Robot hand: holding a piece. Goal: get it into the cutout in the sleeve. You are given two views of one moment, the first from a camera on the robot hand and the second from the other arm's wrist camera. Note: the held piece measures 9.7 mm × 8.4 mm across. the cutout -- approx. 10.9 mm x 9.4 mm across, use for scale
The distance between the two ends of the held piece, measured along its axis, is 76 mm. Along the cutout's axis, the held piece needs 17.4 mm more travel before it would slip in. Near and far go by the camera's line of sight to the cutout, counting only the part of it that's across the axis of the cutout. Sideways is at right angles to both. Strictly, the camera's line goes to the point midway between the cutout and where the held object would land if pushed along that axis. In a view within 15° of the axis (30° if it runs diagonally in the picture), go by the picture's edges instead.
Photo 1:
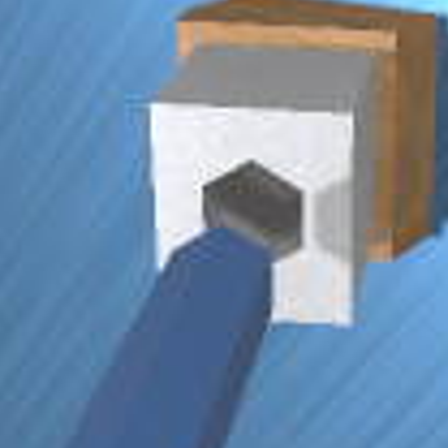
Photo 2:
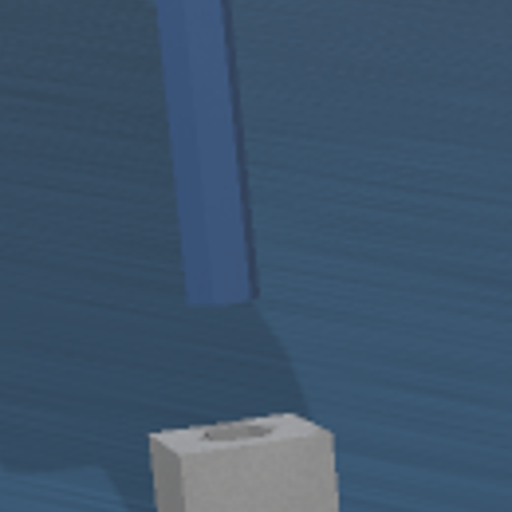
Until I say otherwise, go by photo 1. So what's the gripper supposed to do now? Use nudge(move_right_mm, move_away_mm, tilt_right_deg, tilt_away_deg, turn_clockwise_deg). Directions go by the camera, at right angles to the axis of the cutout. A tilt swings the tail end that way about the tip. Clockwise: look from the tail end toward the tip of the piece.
nudge(0.0, 0.0, -1, 0, 1)
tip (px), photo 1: (223, 279)
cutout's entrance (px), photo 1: (253, 217)
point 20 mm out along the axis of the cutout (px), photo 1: (218, 290)
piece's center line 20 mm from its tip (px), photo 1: (183, 369)
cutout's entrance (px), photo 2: (237, 433)
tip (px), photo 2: (223, 301)
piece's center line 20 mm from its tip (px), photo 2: (208, 145)
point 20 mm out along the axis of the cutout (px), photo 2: (222, 281)
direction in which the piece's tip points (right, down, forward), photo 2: [0.11, 0.98, 0.16]
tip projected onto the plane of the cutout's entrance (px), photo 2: (237, 433)
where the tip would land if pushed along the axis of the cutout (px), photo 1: (253, 217)
